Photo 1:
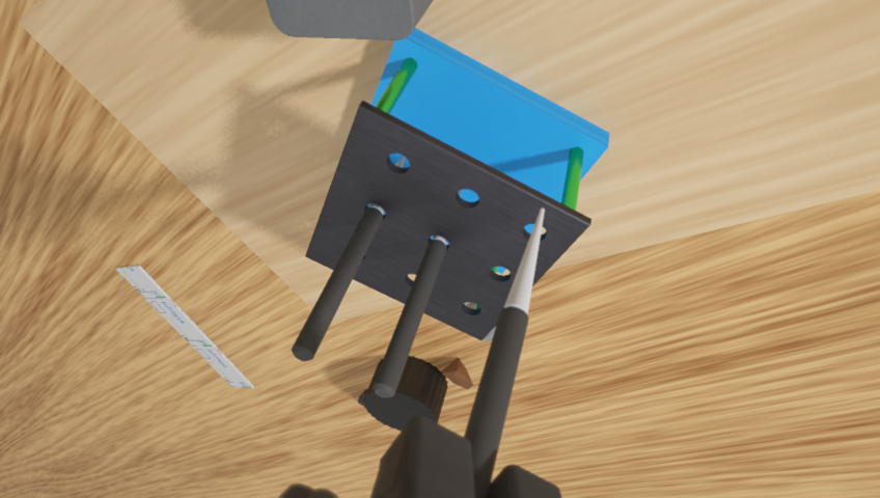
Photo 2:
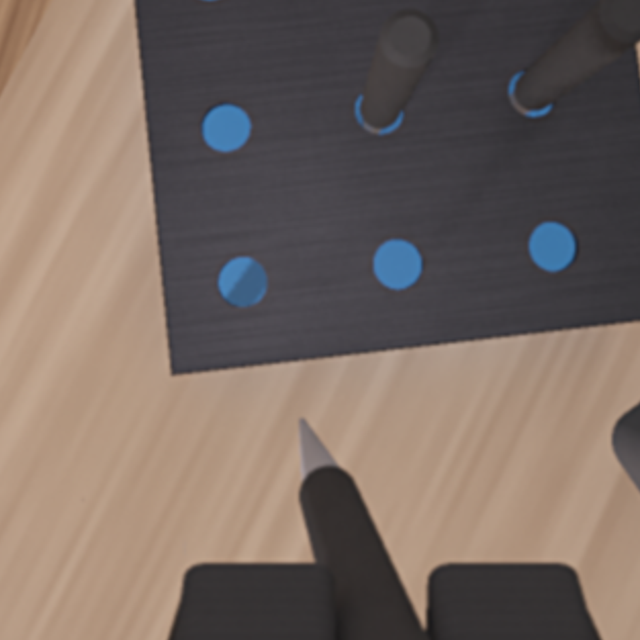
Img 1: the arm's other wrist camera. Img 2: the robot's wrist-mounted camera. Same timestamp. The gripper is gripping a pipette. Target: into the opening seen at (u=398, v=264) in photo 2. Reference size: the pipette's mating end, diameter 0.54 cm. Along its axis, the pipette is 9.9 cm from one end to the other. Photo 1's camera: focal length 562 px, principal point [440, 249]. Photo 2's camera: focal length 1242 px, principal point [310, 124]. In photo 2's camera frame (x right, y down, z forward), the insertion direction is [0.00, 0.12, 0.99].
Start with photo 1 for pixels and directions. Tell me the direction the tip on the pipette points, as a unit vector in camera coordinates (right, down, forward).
[0.28, -0.61, 0.74]
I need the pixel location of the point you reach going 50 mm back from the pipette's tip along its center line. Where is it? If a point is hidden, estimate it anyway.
[506, 346]
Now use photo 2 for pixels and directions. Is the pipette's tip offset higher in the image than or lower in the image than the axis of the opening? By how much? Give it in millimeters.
Lower, 21.8 mm
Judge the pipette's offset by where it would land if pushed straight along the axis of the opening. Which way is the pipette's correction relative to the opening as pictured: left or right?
Right
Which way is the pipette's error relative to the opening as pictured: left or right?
Left
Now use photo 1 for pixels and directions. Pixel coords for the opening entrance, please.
[467, 198]
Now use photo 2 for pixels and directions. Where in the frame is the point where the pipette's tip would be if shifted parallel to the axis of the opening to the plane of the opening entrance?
[302, 411]
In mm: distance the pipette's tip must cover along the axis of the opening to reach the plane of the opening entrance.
13.1 mm
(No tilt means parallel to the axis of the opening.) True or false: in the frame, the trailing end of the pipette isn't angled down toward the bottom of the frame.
False
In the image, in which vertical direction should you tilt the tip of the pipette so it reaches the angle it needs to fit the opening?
Down
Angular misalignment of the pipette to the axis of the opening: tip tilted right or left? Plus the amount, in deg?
Left, 4°
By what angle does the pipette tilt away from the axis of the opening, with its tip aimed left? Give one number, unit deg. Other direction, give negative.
+4
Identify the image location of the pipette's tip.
[301, 421]
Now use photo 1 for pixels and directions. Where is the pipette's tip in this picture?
[542, 209]
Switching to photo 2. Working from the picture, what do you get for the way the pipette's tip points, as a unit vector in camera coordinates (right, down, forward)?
[-0.07, 0.05, 1.00]
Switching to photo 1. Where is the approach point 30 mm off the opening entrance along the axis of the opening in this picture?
[443, 267]
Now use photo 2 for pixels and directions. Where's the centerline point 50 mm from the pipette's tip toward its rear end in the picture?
[336, 517]
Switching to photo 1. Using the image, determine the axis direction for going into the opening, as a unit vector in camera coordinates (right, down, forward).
[0.25, -0.69, 0.68]
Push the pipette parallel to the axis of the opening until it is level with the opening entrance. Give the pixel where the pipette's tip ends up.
[548, 180]
